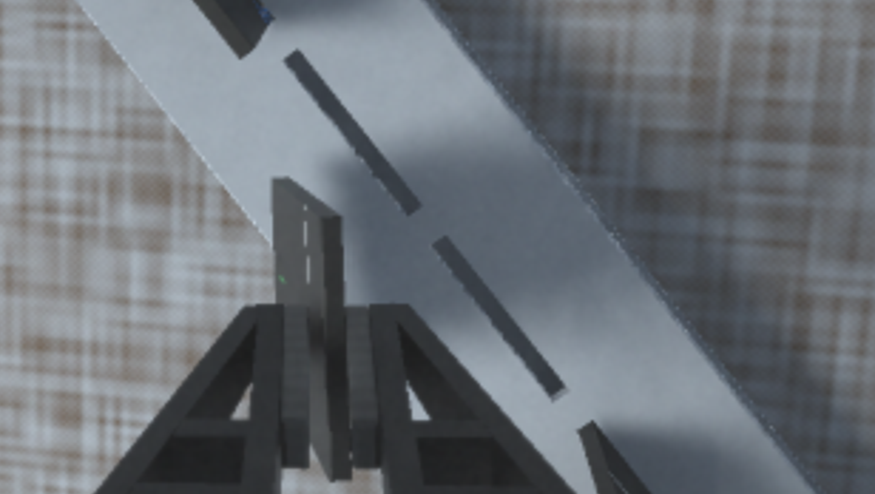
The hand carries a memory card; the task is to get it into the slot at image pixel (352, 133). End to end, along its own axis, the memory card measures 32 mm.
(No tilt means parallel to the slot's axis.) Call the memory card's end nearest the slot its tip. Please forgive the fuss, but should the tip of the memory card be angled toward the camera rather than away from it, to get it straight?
Yes
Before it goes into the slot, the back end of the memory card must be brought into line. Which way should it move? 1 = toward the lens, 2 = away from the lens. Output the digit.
2
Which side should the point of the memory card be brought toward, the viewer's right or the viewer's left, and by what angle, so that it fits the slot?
The viewer's right, 12°
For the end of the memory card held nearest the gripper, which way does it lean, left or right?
right
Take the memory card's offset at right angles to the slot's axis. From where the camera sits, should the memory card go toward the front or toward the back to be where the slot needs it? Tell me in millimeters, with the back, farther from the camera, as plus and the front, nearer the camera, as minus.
-16.8 mm
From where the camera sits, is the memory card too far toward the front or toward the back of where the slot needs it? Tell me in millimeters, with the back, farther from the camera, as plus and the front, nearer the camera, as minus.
+16.8 mm
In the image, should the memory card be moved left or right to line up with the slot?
Right
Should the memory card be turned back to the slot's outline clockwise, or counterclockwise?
counterclockwise
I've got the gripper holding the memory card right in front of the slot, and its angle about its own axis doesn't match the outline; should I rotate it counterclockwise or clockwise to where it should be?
Rotate it 36° counterclockwise.
